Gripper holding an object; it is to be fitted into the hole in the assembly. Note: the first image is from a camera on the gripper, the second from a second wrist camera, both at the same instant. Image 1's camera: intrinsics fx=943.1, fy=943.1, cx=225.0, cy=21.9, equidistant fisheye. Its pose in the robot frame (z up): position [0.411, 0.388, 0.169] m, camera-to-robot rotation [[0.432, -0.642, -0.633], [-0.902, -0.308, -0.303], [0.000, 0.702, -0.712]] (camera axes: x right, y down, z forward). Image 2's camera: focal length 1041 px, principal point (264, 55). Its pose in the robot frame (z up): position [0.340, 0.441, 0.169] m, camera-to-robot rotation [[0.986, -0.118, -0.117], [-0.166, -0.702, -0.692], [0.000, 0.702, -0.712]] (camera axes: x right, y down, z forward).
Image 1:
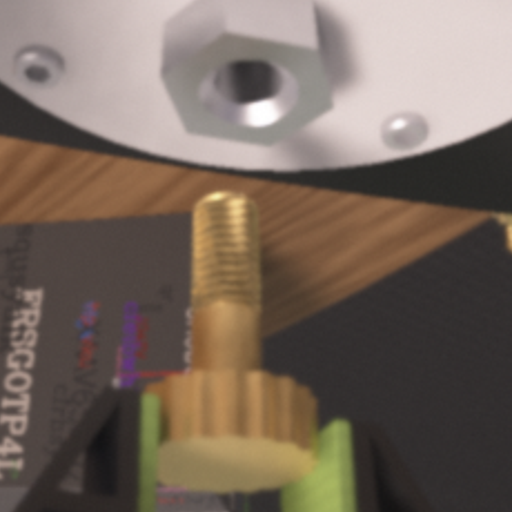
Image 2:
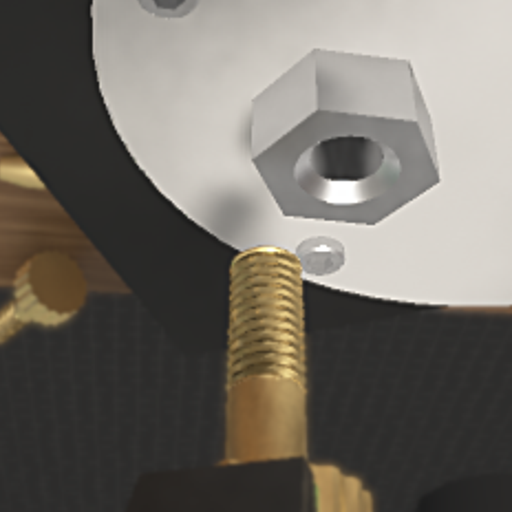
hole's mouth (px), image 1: (249, 93)
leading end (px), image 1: (225, 209)
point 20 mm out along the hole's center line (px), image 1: (252, 232)
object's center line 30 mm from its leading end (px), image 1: (226, 441)
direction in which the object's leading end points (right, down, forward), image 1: [0.00, -0.70, 0.71]
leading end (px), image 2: (266, 265)
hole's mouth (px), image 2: (347, 170)
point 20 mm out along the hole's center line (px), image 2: (358, 326)
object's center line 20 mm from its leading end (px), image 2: (266, 442)
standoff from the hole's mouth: 10.7 mm
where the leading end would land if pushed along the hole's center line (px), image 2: (266, 187)
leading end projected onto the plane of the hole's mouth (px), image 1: (225, 141)

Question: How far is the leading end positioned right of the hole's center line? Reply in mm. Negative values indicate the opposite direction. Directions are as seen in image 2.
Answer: -9.4

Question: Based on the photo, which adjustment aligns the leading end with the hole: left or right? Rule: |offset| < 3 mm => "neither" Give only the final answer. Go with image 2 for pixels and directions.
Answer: right

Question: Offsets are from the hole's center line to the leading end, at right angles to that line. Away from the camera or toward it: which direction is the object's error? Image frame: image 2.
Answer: Away from the camera.

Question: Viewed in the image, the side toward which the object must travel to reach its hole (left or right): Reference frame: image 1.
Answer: Right
